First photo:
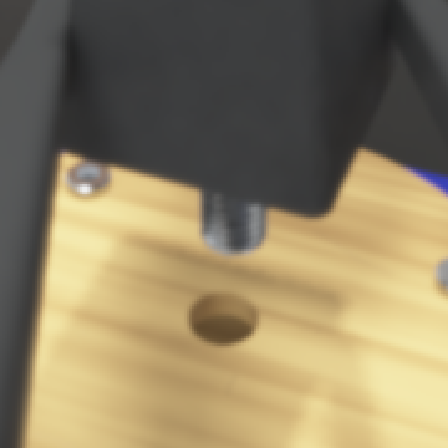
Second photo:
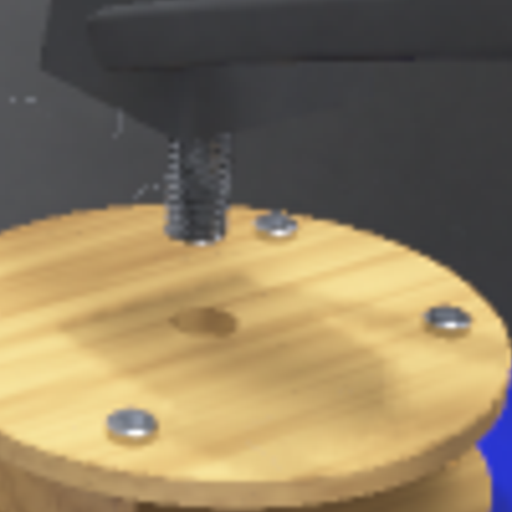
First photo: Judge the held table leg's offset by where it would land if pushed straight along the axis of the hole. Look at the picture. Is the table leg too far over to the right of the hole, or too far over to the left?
right
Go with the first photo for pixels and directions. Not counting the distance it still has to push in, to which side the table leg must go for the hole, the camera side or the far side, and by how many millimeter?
To the camera side, 3 mm.
